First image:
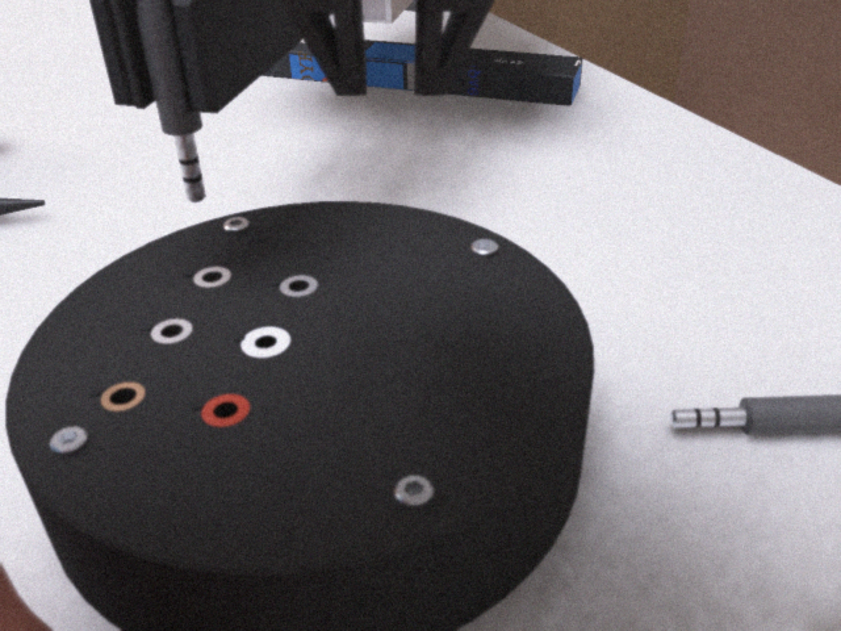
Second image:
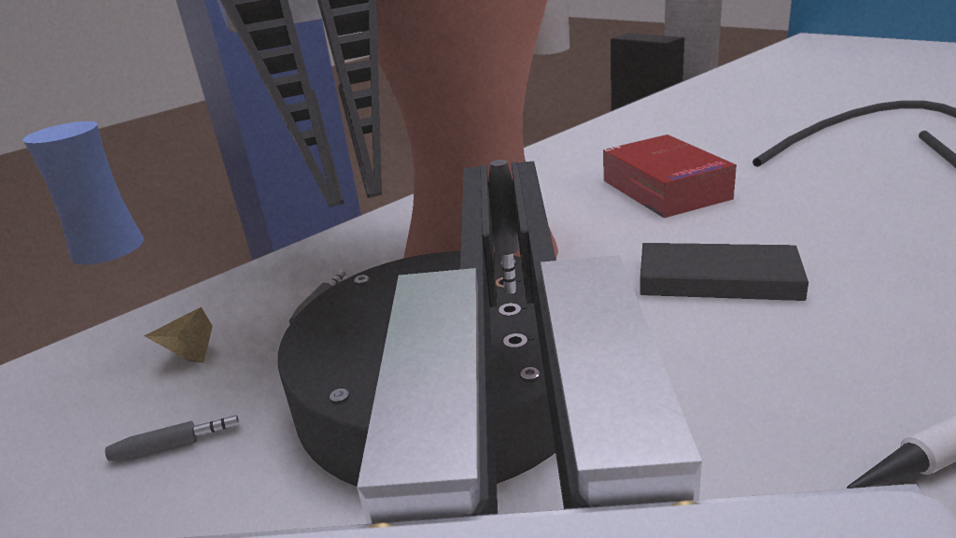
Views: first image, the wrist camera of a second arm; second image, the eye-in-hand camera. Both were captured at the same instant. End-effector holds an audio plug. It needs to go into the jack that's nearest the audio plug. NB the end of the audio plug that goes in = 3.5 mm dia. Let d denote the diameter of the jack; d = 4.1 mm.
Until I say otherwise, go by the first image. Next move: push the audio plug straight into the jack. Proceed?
Yes. It's lined up and straight, so push it straight in.
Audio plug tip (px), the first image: (197, 199)
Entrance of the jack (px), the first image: (212, 277)
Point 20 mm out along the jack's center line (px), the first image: (193, 184)
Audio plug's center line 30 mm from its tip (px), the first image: (163, 34)
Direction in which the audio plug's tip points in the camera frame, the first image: [0.02, 0.81, 0.59]
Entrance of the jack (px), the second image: (515, 340)
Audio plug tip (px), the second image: (510, 292)
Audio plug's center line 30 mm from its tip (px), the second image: (501, 195)
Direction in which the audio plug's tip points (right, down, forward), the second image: [0.11, 0.87, 0.48]
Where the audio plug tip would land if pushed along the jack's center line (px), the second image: (515, 340)
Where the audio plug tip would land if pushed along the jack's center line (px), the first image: (212, 276)
